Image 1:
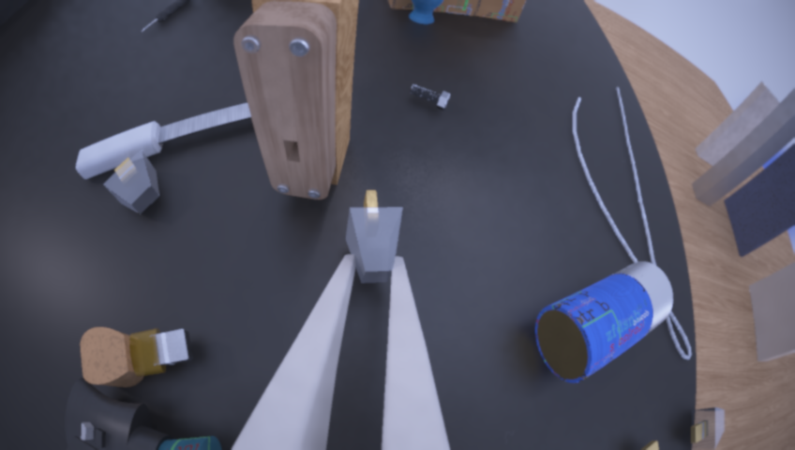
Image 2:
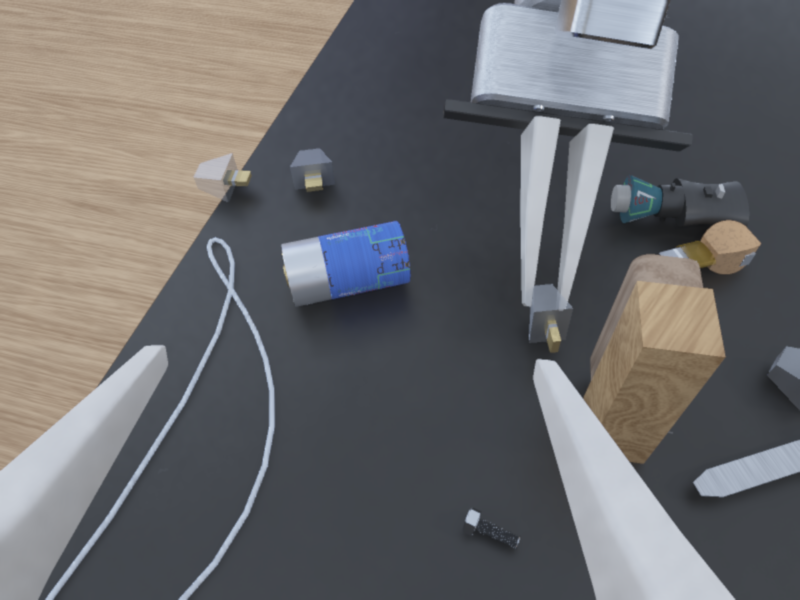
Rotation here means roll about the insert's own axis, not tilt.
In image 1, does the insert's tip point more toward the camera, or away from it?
Away
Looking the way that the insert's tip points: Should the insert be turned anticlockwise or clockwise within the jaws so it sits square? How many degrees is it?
Anticlockwise, 10 deg
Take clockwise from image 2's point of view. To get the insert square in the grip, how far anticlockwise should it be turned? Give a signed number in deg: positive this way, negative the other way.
-10
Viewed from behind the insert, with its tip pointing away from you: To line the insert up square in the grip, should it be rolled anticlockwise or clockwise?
Anticlockwise
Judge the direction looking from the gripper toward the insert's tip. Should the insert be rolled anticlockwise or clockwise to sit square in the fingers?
Anticlockwise
